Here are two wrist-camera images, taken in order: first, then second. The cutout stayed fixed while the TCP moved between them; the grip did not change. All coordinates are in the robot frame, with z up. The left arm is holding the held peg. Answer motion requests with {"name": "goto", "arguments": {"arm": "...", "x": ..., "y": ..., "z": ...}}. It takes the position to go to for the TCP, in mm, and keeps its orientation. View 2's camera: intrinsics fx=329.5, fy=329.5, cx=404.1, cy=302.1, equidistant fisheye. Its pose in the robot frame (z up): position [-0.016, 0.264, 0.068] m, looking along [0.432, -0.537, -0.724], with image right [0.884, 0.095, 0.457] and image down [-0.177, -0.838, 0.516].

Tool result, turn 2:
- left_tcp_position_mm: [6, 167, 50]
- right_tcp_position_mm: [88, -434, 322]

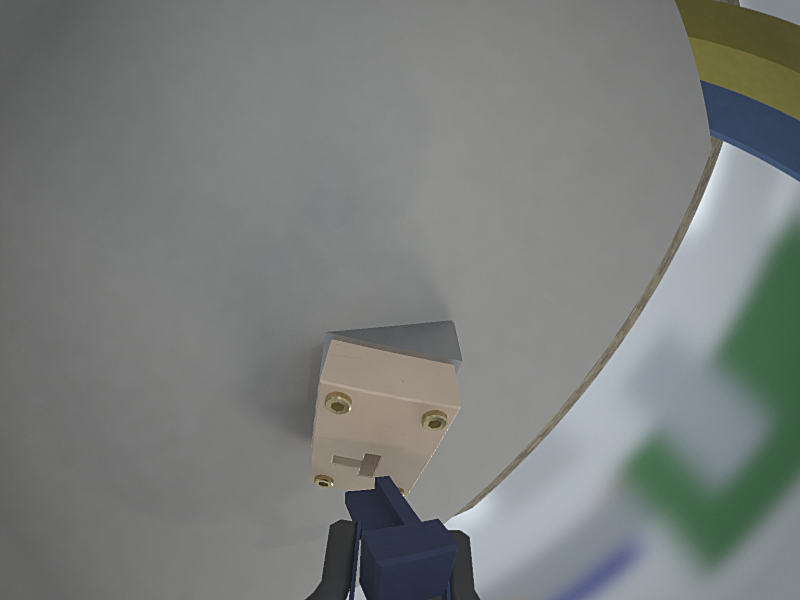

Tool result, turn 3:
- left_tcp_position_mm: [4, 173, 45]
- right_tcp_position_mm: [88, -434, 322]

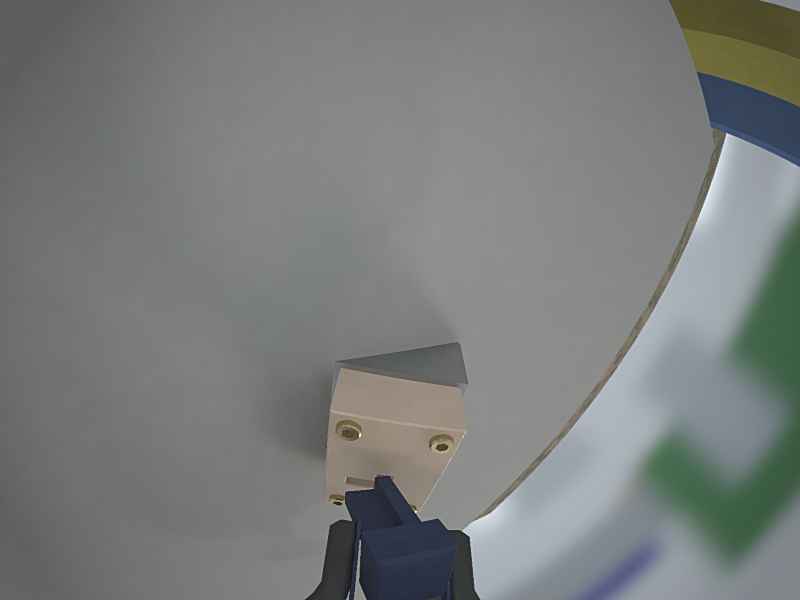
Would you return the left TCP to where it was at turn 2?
{"name": "goto", "arguments": {"arm": "left", "x": 6, "y": 167, "z": 50}}
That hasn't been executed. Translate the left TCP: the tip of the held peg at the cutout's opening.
{"name": "goto", "arguments": {"arm": "left", "x": 6, "y": 170, "z": 40}}
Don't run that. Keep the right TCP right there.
{"name": "goto", "arguments": {"arm": "right", "x": 88, "y": -434, "z": 322}}
